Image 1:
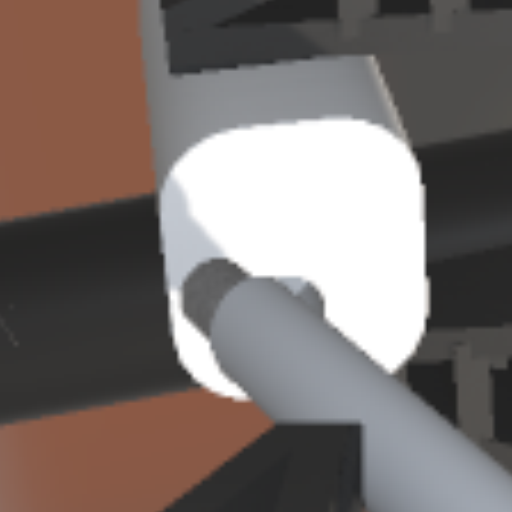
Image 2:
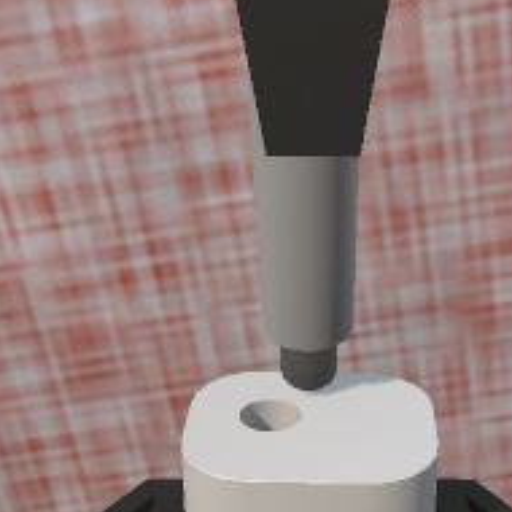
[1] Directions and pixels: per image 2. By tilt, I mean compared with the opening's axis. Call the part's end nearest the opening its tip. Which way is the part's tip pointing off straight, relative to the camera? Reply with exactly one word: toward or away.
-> away
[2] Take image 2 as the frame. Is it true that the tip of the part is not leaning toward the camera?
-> Yes
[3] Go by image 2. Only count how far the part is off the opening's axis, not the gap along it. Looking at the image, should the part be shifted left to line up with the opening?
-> Yes
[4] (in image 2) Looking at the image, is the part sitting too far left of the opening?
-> No
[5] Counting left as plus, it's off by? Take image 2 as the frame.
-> -3.7 mm
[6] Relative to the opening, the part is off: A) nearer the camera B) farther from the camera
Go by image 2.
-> B
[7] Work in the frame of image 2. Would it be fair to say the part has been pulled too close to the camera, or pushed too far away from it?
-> pushed
